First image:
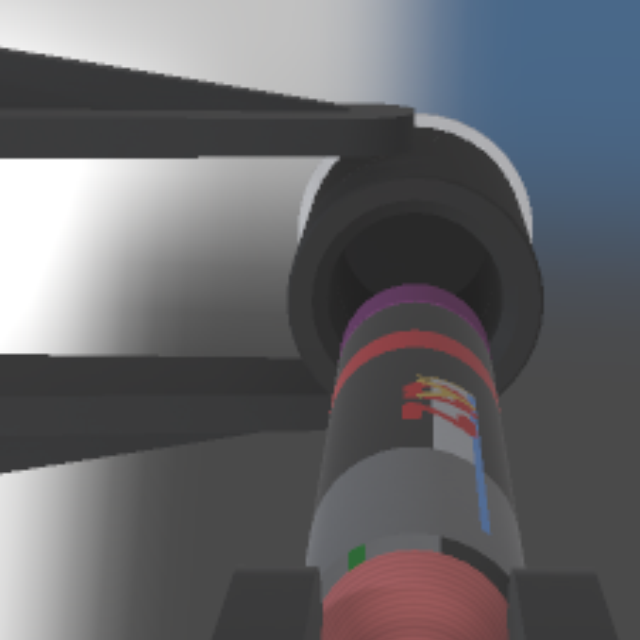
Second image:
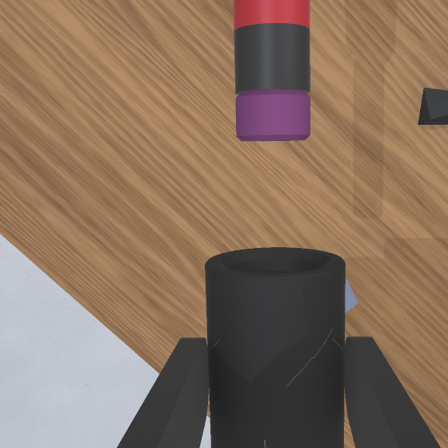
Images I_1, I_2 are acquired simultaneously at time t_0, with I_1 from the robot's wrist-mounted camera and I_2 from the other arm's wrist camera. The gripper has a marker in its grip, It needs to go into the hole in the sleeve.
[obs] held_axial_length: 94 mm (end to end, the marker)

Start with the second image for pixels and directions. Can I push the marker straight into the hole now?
Yes. It's lined up and straight, so push it straight in.
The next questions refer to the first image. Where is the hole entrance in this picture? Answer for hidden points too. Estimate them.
(415, 302)
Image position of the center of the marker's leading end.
(415, 354)
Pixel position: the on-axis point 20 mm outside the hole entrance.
(415, 343)
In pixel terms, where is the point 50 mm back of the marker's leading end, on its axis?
(414, 517)
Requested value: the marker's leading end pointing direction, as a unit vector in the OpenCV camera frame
[0.03, -0.15, 0.99]
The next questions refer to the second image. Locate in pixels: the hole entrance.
(274, 260)
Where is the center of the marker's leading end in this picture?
(273, 140)
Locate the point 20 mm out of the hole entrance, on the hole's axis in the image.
(273, 163)
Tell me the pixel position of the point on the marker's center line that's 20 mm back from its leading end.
(271, 37)
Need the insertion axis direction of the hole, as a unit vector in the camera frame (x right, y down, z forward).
[0.02, 0.99, 0.16]
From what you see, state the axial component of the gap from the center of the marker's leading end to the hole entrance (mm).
25 mm
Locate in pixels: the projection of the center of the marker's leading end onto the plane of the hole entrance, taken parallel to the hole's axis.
(274, 260)
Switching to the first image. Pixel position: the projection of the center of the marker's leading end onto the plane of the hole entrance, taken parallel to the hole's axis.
(415, 302)
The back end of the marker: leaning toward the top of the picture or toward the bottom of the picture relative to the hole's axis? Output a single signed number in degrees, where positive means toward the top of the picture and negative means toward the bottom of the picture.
0.0
